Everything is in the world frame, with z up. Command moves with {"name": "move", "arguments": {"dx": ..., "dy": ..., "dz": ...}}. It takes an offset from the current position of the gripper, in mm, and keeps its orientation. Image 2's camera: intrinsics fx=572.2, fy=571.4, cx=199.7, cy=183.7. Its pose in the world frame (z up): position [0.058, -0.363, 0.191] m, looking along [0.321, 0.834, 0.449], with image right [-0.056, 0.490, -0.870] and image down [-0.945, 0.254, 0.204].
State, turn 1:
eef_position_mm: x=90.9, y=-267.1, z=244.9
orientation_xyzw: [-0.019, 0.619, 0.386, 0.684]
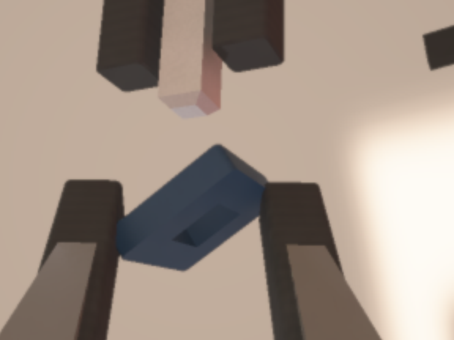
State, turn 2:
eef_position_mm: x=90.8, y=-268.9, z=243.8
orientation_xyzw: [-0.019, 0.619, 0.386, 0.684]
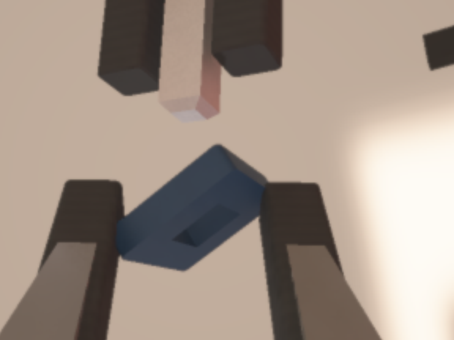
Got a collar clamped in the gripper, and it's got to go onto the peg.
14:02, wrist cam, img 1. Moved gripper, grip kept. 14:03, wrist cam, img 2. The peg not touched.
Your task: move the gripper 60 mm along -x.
{"name": "move", "arguments": {"dx": -60.0, "dy": 0.0, "dz": 0.0}}

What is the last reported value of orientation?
[-0.019, 0.619, 0.386, 0.684]

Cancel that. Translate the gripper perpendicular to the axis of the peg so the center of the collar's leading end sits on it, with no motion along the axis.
{"name": "move", "arguments": {"dx": 0.0, "dy": -3.3, "dz": -0.2}}
